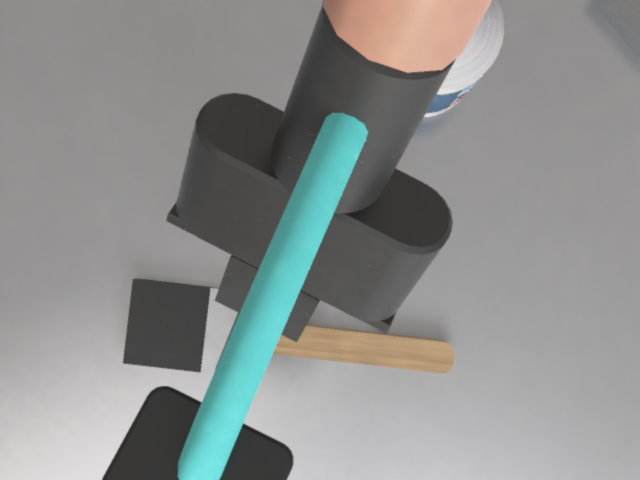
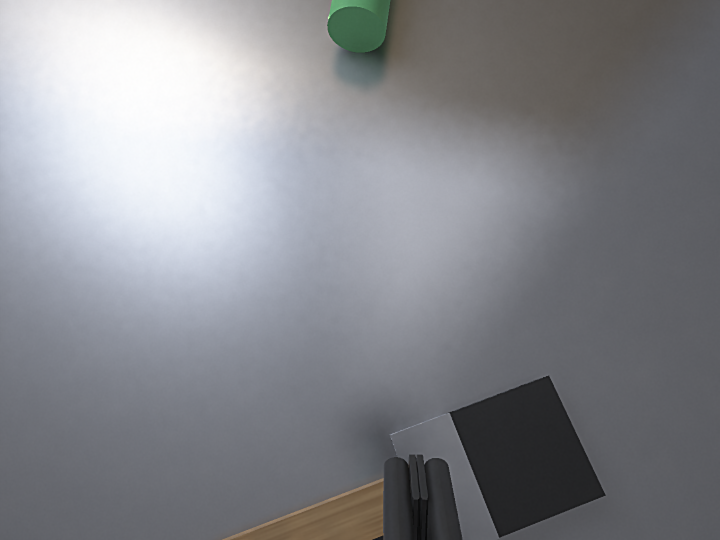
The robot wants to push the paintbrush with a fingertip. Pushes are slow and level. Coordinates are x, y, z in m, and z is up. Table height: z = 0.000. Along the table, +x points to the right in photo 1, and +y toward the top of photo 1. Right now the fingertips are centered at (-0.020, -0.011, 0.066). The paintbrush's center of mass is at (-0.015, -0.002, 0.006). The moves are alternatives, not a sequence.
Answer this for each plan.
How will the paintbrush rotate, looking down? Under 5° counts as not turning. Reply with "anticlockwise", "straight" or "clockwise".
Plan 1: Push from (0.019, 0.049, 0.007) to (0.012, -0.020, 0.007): clockwise
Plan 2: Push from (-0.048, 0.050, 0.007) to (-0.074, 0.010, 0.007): anticlockwise
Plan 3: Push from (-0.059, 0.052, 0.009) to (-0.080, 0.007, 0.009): anticlockwise
